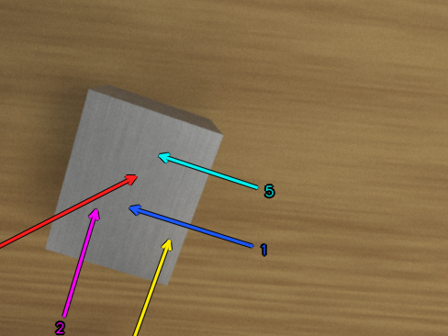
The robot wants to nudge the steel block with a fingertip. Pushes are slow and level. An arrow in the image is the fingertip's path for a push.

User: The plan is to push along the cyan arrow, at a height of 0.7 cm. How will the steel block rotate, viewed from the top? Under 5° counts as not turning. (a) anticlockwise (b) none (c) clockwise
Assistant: a

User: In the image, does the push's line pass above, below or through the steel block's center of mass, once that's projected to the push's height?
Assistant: Above it

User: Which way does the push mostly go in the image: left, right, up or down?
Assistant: left

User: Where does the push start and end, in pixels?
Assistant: From [256, 187] to [160, 155]
